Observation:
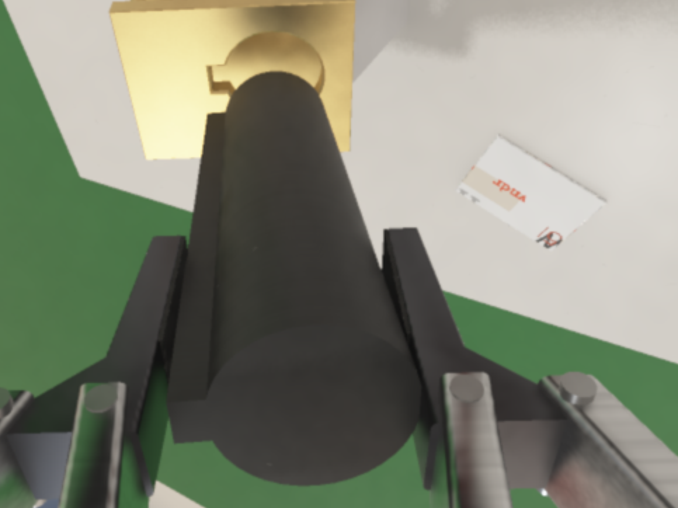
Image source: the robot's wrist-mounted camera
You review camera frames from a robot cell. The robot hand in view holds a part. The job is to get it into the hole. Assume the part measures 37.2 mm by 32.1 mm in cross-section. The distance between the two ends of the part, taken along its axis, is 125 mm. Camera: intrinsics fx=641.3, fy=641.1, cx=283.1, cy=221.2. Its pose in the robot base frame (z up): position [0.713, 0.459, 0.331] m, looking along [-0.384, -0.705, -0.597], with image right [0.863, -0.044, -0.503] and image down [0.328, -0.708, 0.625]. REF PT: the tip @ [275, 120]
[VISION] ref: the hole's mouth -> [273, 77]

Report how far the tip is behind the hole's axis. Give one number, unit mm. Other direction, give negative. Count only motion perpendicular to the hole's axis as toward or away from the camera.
-1.1

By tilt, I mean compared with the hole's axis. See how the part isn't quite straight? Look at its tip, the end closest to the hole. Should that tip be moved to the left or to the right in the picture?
Right

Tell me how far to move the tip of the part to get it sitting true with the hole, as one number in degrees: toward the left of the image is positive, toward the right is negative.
-3°

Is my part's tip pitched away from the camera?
Yes.

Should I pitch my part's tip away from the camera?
No.

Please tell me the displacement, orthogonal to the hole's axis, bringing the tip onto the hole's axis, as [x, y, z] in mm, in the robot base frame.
[-0.6, -1.1, 0.3]

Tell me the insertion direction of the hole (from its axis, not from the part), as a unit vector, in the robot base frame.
[-0.51, 0.00, -0.86]

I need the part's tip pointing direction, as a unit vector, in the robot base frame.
[-0.54, -0.27, -0.79]

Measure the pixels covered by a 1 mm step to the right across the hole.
2.9

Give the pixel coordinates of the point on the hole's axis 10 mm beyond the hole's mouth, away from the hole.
[273, 94]

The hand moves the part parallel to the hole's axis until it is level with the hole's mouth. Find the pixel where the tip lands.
[275, 74]

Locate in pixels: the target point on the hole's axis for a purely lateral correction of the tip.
[273, 123]
